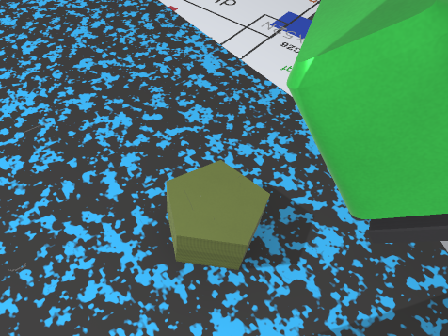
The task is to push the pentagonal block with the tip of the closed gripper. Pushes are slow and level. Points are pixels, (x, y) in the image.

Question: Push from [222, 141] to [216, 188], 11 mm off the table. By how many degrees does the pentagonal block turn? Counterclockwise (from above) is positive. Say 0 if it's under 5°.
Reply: 0
